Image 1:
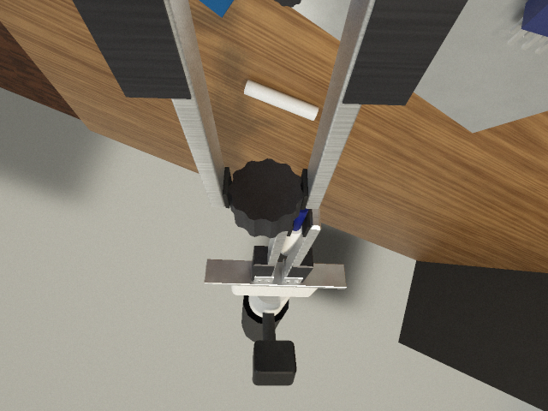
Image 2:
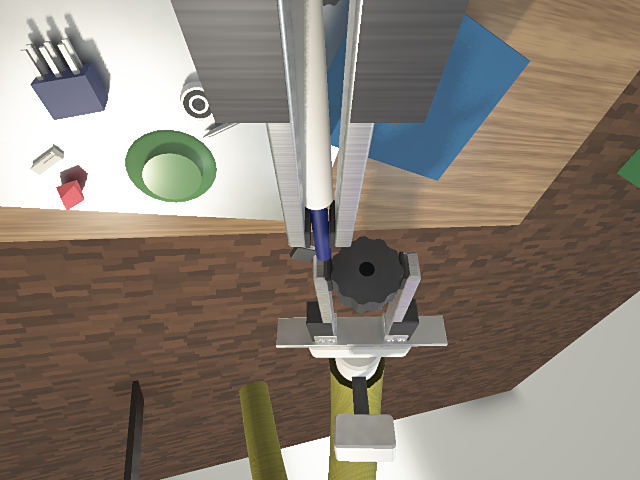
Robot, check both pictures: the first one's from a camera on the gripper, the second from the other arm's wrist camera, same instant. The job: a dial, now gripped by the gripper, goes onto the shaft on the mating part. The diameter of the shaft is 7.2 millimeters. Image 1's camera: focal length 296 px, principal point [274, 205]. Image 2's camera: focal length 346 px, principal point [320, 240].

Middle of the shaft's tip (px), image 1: [302, 206]
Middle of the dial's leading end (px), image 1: [265, 207]
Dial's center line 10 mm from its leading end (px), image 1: [265, 196]
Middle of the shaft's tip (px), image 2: [323, 254]
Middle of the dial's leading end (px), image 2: [366, 269]
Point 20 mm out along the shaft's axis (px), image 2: [326, 275]
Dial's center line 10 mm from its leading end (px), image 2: [365, 275]
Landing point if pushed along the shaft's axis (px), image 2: [367, 260]
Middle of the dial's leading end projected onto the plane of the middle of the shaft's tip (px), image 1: [265, 212]
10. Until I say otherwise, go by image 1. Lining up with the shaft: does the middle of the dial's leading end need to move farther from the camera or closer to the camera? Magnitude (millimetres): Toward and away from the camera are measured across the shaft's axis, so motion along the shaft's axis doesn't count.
7.4 mm farther
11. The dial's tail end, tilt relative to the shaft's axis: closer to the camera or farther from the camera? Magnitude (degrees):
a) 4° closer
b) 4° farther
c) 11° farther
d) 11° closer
c
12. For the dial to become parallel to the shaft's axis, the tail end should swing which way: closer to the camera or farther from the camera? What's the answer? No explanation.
Closer
